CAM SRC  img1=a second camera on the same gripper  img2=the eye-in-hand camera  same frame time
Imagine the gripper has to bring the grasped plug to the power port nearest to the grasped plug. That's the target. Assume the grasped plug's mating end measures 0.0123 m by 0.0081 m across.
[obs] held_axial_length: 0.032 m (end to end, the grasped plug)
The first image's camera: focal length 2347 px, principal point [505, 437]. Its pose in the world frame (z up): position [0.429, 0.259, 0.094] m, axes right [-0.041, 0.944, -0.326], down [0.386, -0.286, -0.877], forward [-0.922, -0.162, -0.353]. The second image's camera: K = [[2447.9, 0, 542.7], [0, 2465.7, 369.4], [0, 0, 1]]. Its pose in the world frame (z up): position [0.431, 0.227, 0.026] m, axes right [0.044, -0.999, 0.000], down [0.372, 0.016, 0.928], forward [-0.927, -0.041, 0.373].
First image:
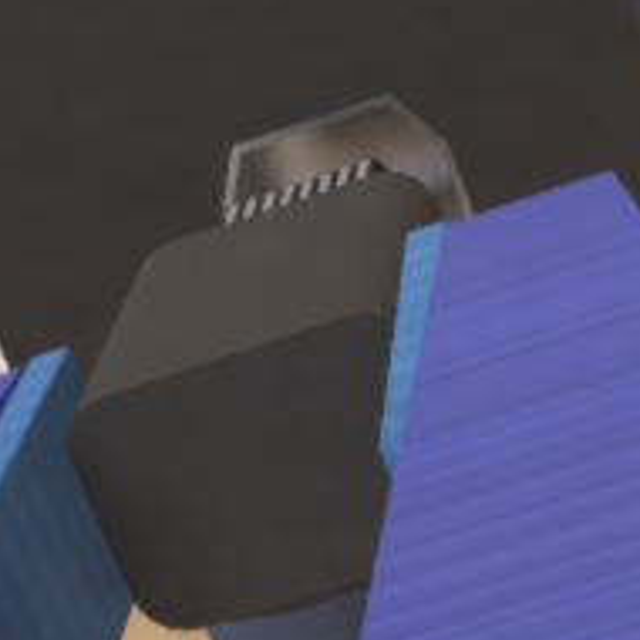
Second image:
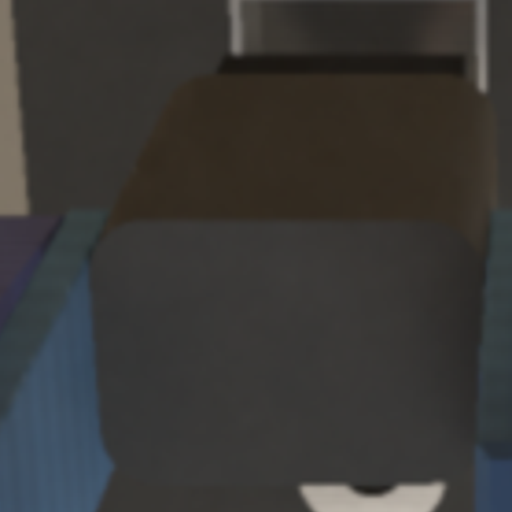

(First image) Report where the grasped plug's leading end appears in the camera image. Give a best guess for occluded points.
[326, 249]
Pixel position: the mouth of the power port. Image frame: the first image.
[340, 198]
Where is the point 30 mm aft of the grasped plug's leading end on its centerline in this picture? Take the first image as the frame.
[277, 460]
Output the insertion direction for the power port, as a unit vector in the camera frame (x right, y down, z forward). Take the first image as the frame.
[0.00, -0.37, 0.93]
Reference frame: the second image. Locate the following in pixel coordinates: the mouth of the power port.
[360, 76]
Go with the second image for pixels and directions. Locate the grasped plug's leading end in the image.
[348, 128]
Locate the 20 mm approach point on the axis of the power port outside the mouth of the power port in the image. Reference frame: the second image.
[332, 185]
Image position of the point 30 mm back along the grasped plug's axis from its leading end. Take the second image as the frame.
[293, 339]
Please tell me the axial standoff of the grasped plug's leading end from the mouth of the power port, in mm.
10.2 mm
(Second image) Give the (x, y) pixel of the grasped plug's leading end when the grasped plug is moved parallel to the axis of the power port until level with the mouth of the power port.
[361, 76]
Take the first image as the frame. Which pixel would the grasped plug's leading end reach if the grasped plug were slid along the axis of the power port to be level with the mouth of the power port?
[339, 197]
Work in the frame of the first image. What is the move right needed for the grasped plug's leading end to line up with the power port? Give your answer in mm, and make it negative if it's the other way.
0.1
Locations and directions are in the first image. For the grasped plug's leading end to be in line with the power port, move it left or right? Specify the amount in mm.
right, 0.1 mm
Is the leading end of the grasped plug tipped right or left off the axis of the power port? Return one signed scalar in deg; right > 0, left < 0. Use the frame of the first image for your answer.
0
